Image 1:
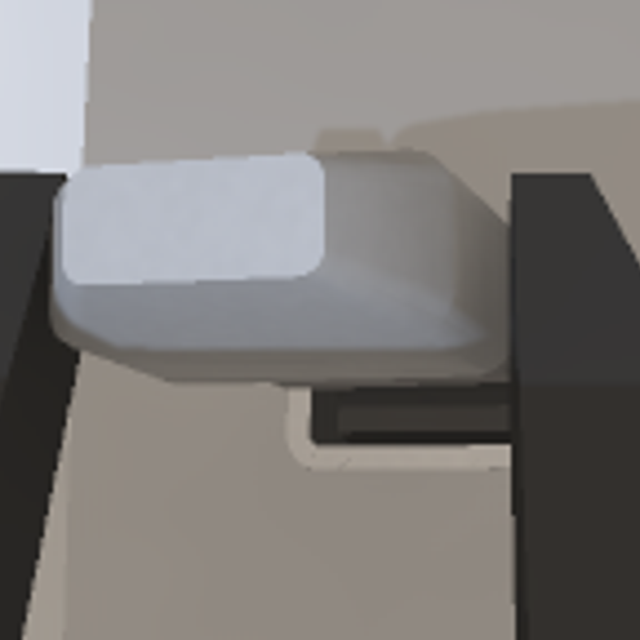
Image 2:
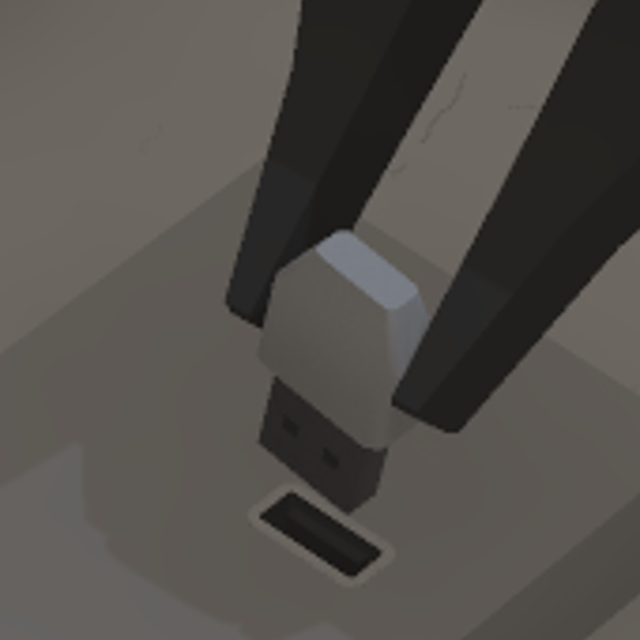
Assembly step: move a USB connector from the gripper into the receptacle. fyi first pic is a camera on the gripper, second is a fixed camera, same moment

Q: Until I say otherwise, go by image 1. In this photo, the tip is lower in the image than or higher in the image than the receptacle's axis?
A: Higher
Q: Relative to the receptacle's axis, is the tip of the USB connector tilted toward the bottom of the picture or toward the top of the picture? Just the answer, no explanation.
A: Up
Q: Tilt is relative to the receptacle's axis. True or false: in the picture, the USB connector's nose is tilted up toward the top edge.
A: True
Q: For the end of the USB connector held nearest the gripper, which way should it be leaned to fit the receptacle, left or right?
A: right
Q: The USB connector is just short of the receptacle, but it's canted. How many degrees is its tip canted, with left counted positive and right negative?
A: -9°
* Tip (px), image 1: (402,340)
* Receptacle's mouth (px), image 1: (427,399)
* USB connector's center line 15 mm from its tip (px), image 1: (310,288)
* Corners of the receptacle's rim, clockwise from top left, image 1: (311,355), (545,351), (546,444), (309,446)
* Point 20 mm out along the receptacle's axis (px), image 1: (385,324)
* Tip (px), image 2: (316,468)
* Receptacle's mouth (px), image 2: (321,534)
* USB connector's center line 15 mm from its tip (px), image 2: (342,369)
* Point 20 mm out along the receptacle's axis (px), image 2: (324,390)
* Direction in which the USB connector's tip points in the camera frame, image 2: [-0.19, 0.58, 0.79]
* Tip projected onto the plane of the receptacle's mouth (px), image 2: (315,542)
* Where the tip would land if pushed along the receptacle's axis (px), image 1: (423,378)
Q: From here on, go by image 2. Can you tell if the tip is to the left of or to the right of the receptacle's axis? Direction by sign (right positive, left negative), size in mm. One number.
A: -0.6
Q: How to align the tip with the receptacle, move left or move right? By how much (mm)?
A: 0.6 mm right
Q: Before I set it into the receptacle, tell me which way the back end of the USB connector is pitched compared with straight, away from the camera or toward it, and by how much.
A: Toward the camera by 4°
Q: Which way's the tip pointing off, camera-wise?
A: Away from the camera.
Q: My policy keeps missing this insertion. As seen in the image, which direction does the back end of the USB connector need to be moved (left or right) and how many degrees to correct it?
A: Left, 8 degrees
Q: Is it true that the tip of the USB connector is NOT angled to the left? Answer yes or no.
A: no
